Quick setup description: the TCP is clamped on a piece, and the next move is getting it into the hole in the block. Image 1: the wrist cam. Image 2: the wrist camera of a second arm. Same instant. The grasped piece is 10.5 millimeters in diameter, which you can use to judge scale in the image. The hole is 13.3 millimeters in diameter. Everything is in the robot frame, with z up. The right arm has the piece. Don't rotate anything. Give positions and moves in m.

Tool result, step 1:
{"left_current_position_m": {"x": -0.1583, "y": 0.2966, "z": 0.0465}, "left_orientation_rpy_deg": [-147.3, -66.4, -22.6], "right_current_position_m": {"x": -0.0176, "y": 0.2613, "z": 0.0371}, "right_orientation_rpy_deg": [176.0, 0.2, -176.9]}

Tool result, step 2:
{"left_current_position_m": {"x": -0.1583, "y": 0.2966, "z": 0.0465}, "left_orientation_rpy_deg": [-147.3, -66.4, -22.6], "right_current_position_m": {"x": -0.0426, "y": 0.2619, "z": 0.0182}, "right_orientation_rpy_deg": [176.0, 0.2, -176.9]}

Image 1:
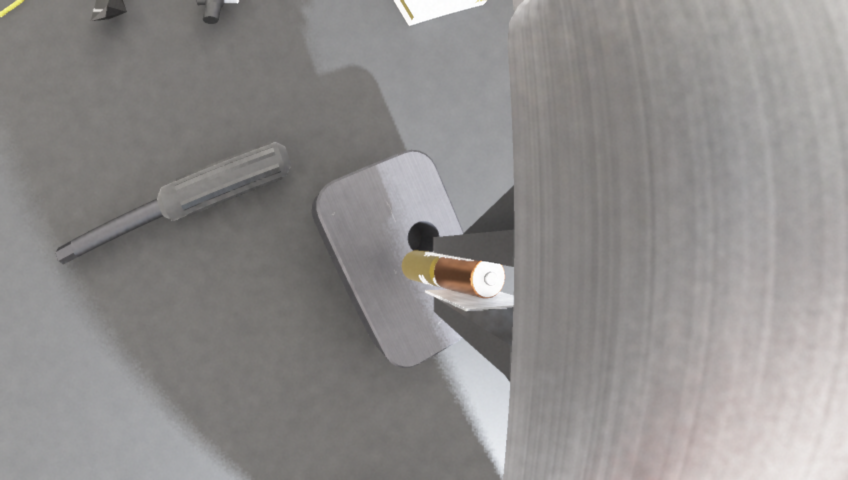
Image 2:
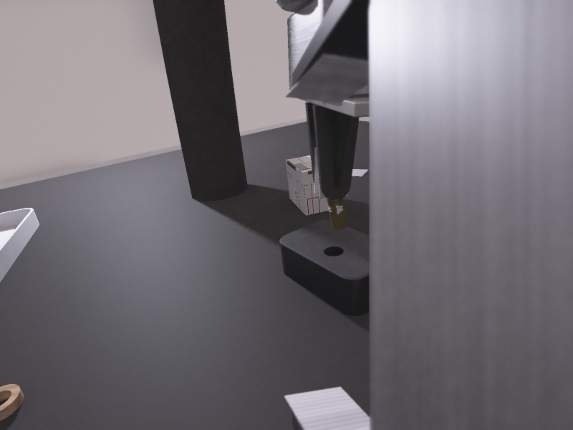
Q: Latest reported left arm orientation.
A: [-147.3, -66.4, -22.6]

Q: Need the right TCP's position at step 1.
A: {"x": -0.0176, "y": 0.2613, "z": 0.0371}
